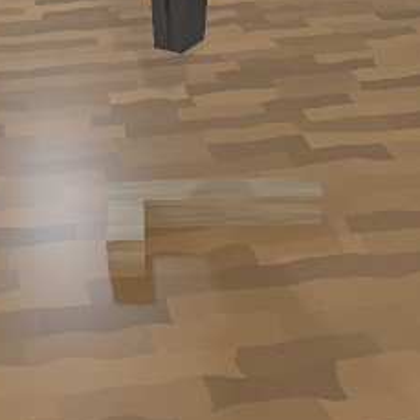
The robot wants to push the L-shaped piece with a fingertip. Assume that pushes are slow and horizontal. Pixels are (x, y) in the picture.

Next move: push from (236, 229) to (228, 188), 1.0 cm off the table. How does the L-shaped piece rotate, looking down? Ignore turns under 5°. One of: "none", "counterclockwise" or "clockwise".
counterclockwise
